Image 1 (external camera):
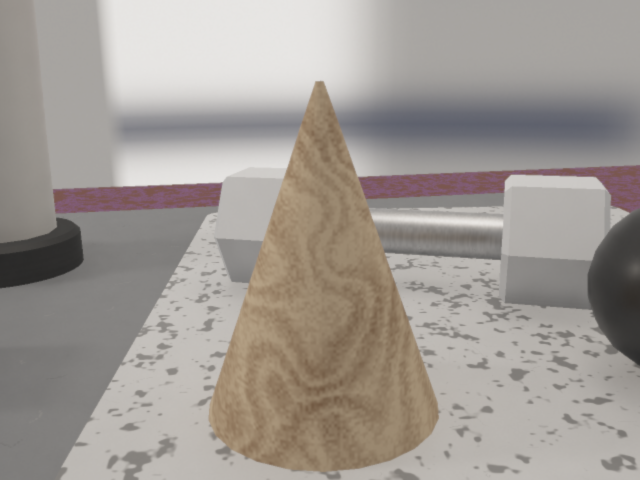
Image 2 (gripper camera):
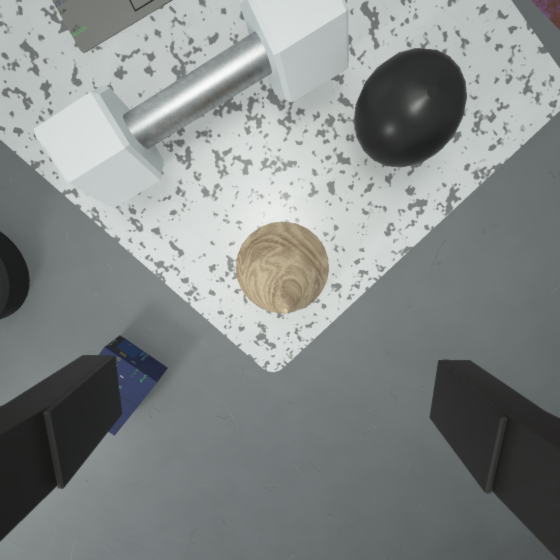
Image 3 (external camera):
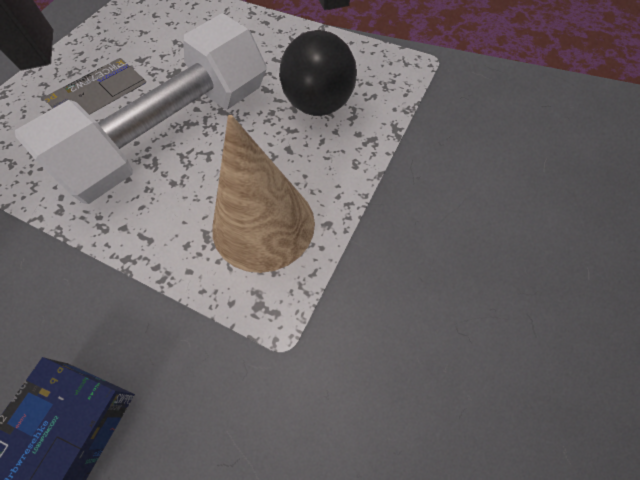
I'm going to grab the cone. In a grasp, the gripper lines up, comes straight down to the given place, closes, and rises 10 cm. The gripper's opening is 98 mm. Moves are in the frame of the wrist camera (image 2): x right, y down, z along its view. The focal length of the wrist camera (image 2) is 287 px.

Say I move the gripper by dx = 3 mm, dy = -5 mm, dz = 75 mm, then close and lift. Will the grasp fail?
Yes

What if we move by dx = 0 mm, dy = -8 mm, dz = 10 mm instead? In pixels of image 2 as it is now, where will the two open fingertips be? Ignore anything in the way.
(136, 351) and (417, 354)

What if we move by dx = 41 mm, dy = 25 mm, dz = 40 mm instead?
(259, 408) and (476, 411)

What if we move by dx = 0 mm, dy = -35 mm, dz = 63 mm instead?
(185, 276) and (369, 279)

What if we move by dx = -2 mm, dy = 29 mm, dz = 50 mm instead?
(173, 407) and (374, 410)

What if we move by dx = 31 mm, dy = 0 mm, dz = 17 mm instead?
(230, 368) and (493, 371)

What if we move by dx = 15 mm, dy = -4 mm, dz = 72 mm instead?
(218, 331) and (391, 333)

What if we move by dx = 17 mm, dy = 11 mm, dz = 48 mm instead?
(211, 371) and (415, 374)
